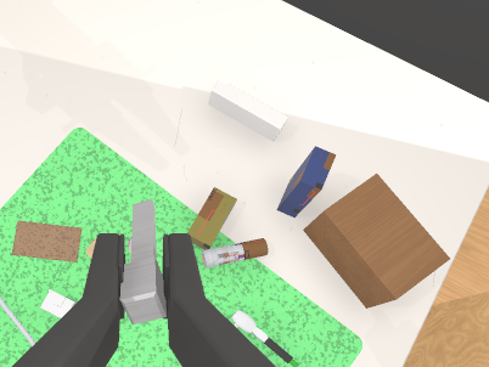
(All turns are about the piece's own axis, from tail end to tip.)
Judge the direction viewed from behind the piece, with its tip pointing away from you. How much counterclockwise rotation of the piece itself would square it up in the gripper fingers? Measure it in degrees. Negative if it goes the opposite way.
-18
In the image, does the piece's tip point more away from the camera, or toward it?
away
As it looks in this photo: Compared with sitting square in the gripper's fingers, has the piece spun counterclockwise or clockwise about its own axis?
counterclockwise
